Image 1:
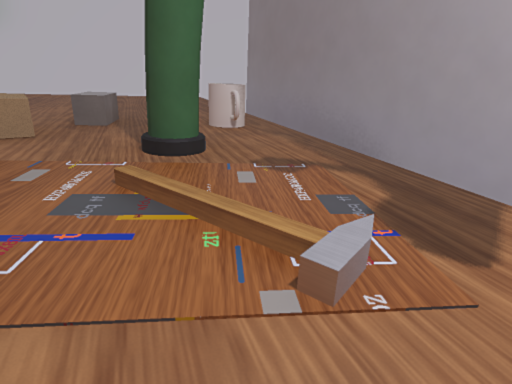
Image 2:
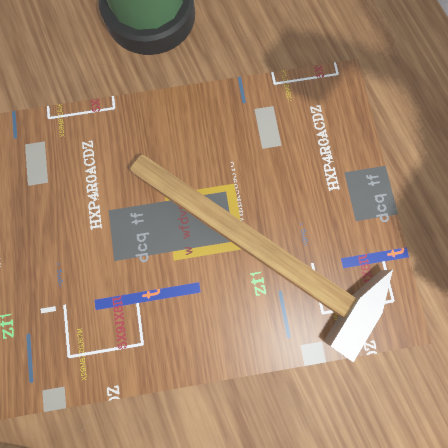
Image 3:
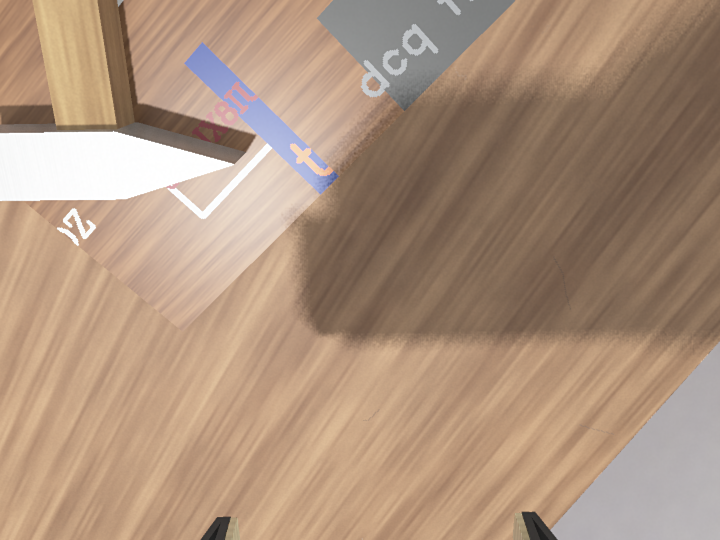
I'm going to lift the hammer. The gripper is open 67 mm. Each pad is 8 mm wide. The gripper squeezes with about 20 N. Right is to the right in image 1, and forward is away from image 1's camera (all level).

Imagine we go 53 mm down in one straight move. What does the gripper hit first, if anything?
Nothing
